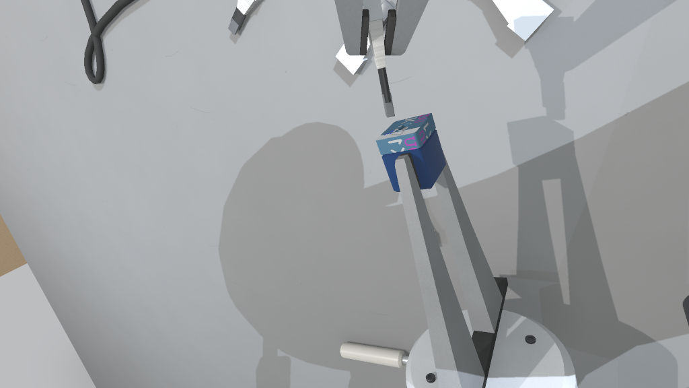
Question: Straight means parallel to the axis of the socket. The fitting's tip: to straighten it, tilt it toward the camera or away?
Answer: Away, by 5°.

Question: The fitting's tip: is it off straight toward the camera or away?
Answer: Toward, by 5°.

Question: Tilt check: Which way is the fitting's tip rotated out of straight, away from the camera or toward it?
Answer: The tip is rotated 5° toward the camera.

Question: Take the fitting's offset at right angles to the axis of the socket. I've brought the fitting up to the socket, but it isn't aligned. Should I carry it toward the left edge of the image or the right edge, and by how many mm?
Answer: The right edge, 3.7 mm

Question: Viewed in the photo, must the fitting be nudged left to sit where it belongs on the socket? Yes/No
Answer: No

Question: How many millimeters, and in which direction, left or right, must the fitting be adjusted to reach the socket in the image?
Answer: 3.7 mm, right

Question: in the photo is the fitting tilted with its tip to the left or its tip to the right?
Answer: left

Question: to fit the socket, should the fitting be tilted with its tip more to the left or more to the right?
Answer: right

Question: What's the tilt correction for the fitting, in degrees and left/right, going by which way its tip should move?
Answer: 8° right

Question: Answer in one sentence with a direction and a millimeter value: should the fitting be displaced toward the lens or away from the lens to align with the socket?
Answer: It should be displaced 10.4 mm away from the lens.

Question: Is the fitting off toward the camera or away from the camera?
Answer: toward the camera

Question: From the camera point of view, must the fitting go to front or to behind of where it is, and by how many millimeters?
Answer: To behind, 10.4 mm
